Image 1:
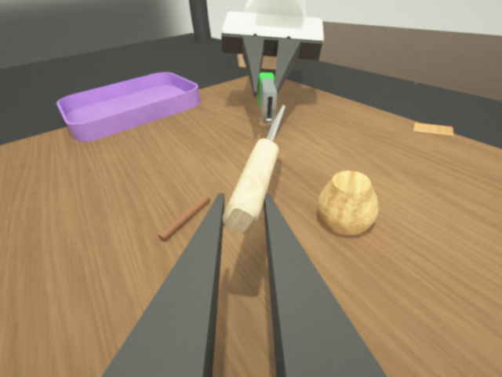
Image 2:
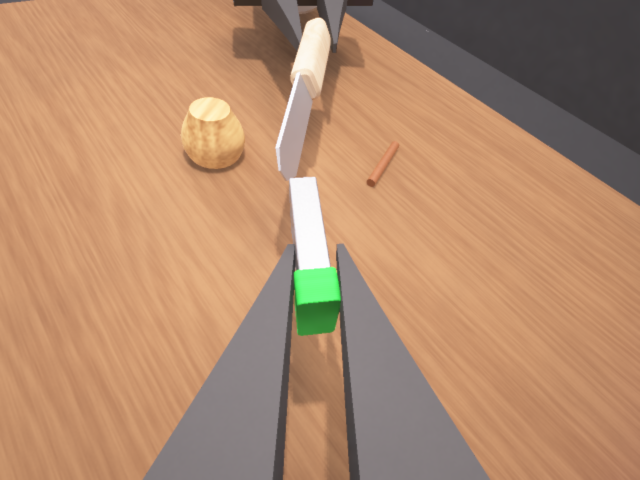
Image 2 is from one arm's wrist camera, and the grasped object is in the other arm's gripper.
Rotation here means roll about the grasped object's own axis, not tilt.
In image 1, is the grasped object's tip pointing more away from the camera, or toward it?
away
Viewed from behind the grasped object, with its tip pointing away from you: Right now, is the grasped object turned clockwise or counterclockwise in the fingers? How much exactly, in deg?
clockwise, 24°
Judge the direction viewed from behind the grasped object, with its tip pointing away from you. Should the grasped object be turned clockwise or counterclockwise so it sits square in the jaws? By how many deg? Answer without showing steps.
counterclockwise, 24°
